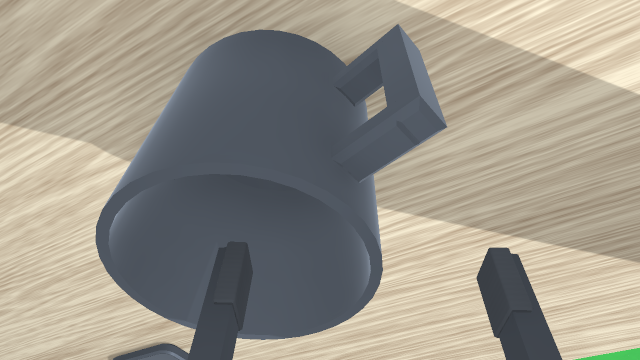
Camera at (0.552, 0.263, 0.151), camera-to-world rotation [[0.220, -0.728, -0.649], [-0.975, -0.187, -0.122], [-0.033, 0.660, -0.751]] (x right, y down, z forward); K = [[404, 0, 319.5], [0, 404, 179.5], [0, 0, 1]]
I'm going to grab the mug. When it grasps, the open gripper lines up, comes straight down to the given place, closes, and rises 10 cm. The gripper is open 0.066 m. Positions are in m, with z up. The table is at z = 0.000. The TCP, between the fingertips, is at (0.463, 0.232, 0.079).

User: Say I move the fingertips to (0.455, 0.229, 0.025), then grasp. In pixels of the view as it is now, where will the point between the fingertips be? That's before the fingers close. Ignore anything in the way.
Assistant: (359, 163)

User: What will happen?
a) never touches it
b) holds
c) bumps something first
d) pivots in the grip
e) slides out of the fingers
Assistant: b
